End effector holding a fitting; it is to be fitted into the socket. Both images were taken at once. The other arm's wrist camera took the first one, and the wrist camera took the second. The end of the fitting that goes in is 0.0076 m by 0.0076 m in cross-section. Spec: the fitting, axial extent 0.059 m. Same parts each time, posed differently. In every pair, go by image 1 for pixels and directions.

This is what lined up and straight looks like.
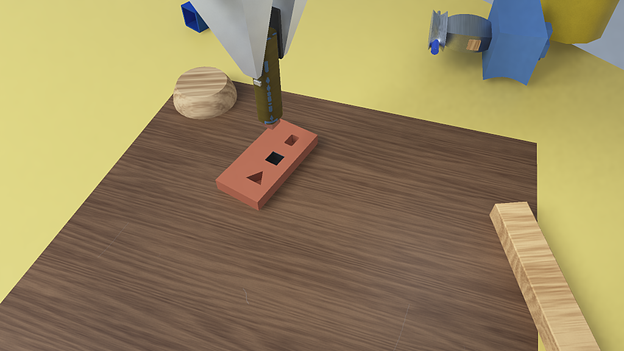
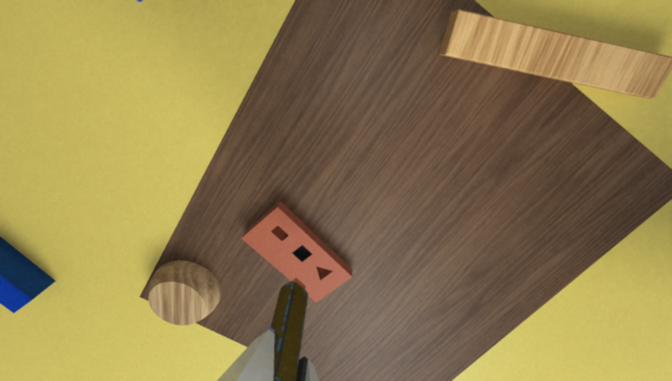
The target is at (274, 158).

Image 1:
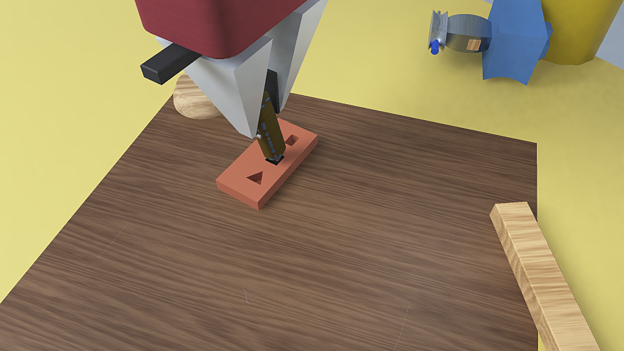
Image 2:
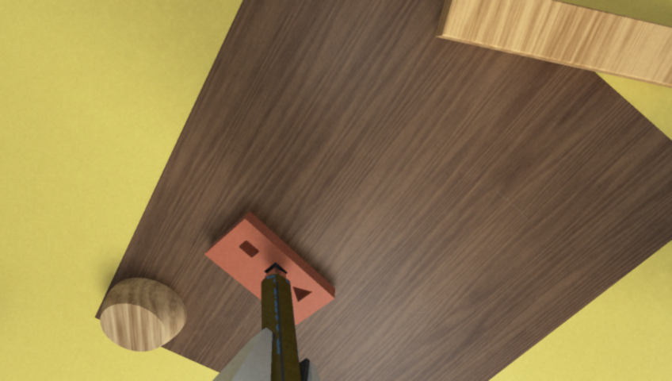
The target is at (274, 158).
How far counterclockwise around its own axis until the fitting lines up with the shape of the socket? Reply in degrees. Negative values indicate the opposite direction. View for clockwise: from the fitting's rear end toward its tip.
0

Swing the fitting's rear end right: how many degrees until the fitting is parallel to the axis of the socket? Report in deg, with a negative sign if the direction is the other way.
7

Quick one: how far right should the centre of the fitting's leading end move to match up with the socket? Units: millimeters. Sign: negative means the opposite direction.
-1.4

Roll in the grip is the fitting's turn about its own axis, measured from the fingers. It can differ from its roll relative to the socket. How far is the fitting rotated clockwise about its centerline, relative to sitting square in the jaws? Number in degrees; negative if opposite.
0

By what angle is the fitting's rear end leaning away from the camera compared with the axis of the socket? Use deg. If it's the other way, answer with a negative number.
-14
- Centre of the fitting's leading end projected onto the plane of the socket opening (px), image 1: (276, 158)

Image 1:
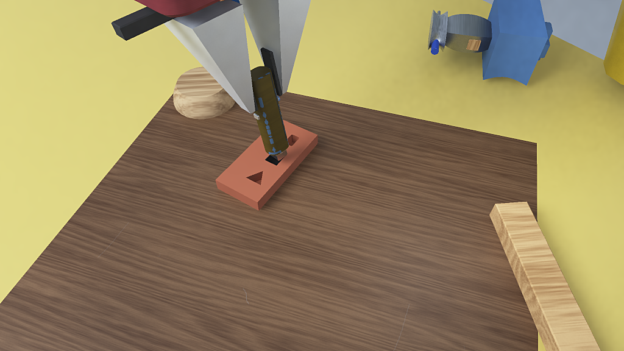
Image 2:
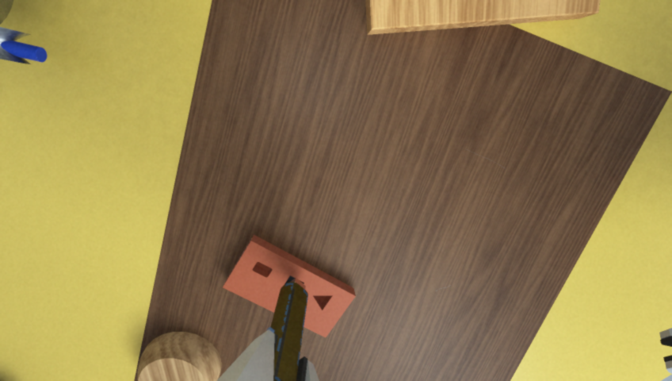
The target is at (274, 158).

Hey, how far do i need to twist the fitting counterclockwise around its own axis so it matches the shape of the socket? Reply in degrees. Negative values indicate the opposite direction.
15

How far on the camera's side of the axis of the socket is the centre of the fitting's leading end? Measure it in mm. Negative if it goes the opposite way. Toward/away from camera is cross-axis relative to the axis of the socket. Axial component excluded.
2.2

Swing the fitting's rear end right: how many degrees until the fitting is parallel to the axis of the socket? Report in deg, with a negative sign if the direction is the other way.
7

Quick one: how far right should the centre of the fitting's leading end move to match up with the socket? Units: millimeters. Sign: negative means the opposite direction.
-3.0

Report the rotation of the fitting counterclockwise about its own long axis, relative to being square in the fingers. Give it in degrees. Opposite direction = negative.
0

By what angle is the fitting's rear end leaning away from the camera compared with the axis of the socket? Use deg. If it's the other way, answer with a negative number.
6
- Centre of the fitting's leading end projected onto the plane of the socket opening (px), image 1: (279, 160)

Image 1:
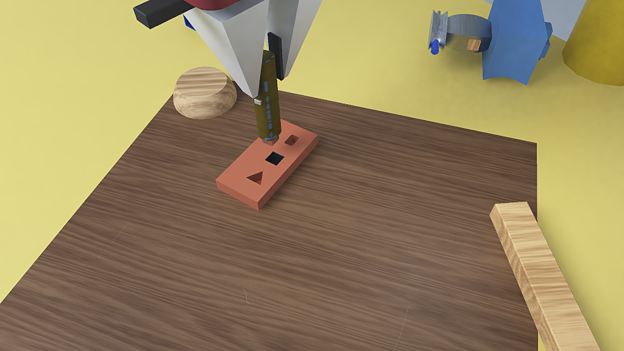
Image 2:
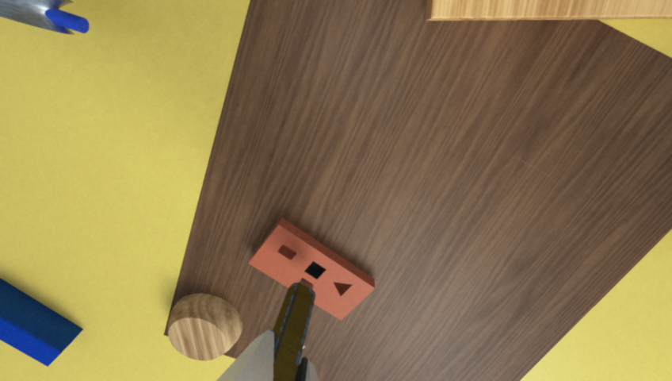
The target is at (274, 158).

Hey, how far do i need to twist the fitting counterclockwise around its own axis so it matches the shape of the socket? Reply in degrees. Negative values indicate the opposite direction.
-2

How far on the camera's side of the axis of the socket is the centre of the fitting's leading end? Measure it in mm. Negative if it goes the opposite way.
-4.8

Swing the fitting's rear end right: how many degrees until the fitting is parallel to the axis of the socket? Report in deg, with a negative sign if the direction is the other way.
0

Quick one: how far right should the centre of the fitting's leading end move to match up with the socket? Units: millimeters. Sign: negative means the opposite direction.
1.3

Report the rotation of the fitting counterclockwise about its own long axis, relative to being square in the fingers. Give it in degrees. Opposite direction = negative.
13

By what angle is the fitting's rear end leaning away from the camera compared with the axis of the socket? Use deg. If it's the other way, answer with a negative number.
3
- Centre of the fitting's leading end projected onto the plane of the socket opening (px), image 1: (272, 153)

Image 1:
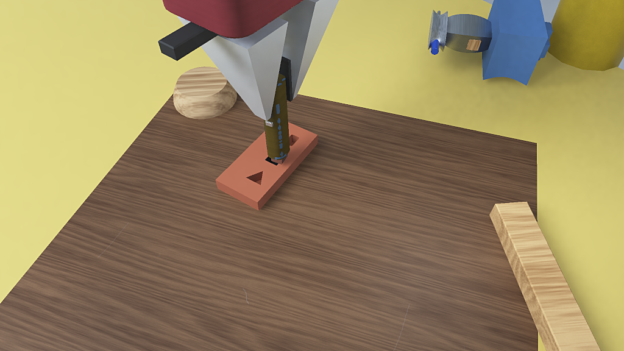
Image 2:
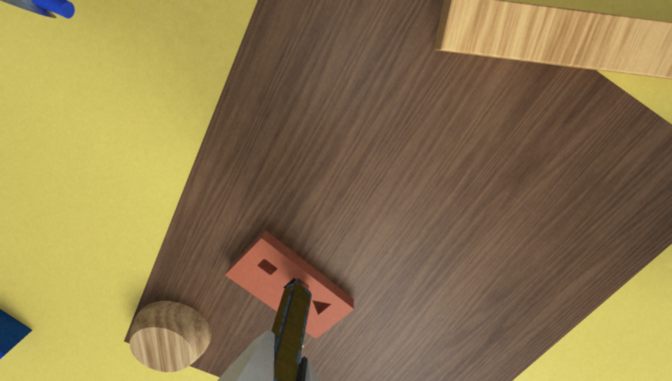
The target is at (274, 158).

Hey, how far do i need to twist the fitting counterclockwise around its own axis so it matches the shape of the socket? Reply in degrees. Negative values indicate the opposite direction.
-8

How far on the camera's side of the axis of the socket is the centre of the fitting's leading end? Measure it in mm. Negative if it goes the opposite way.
2.8

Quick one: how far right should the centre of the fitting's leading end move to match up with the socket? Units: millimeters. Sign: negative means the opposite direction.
-2.9

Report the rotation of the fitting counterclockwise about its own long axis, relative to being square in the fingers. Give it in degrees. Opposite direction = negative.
12

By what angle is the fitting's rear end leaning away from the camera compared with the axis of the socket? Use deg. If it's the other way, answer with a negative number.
2
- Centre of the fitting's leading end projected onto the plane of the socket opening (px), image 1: (279, 161)

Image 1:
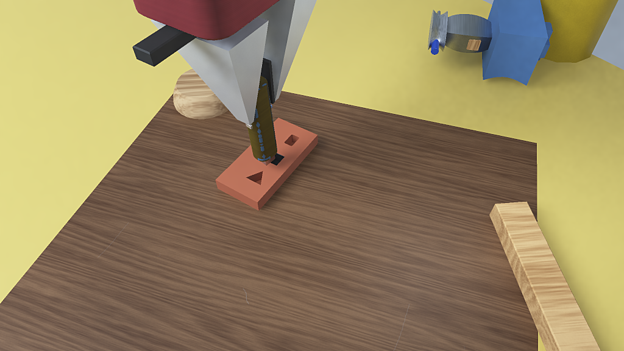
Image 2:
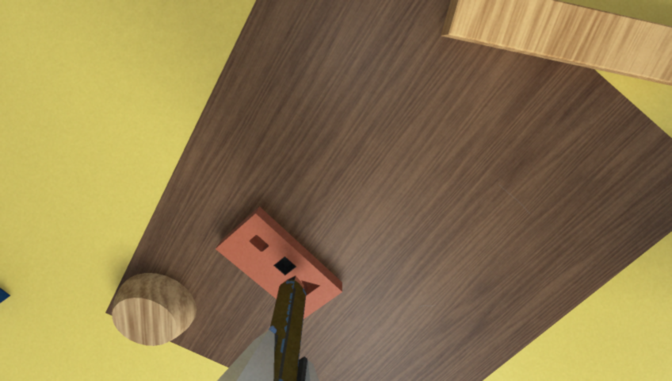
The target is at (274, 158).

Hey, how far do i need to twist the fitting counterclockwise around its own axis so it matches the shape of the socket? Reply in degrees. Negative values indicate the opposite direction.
10

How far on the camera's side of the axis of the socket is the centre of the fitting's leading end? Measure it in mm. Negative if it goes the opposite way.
6.2

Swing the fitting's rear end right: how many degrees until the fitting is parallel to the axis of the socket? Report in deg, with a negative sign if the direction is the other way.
2

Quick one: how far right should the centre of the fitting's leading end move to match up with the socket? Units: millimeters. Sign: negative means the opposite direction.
5.1

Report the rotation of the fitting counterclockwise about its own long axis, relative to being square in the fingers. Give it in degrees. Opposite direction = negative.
-10

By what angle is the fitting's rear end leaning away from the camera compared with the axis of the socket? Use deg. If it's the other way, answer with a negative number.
-1
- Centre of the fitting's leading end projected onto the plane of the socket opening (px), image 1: (267, 166)
